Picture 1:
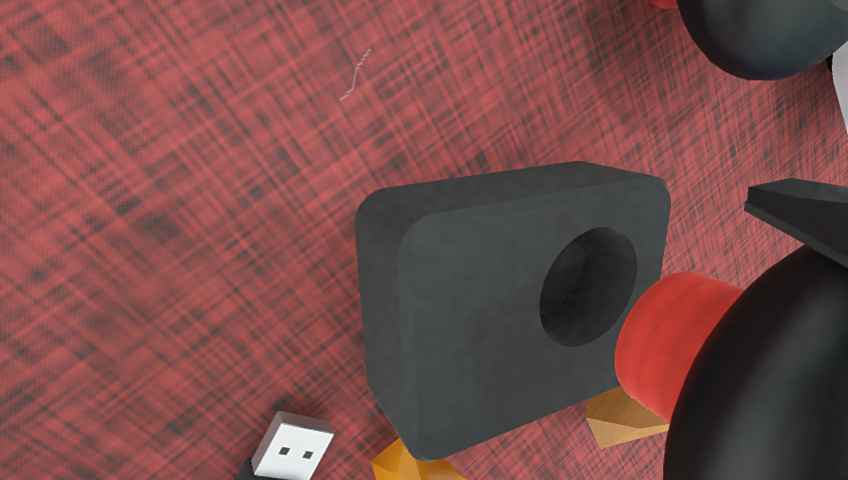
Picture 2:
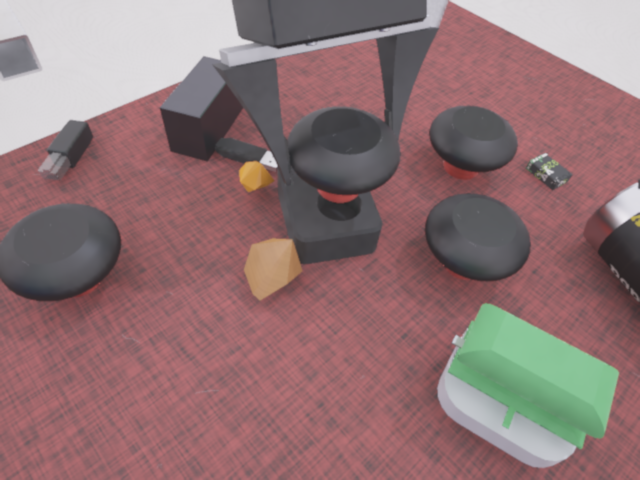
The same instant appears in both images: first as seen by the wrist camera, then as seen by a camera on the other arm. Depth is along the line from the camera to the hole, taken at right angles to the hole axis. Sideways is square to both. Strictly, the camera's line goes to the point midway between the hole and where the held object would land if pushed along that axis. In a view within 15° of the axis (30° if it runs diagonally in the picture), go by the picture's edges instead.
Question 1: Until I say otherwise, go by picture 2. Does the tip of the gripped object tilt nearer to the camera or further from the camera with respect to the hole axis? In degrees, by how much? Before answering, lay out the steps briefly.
Tip at [338, 186]
30 mm back along its center line: [344, 143]
If it were straight, that would be at [344, 143]
The difference has a component of 0.2 px nearer to the camera
At about 1.36 px/mm, that's 0.2 / 1.36 = 0.1 mm
Its tail end leans asin(0.1 / 30) = 0° that way
Answer: 0°

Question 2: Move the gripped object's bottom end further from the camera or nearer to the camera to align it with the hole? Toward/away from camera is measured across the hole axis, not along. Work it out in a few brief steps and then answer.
Picture 2: tip at [338, 186], hole at [339, 203]
Picture 1: tip at [663, 334], hole at [590, 288]
Let g be the gap along the axis, d the offset away from picture 2's camera, and s the offset to the right in picture 2
s ≈ -1.8 mm
In picture 2 it looks 9.2 mm out along the axis: 0.67 g + 0.74 d = 9.2
In picture 1 it looks 14.4 mm out along the axis: 0.78 g - 0.61 d - 0.13 s = 14.4
Solving: g = 16.3 mm, d = -2.3 mm
Answer: further
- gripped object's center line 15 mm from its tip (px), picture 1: [750, 379]
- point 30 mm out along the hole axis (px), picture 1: [738, 363]
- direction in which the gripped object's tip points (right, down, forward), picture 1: [-0.45, -0.29, 0.85]
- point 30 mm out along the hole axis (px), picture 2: [344, 165]
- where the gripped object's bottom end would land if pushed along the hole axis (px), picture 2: [335, 205]
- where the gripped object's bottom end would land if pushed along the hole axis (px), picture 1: [595, 298]
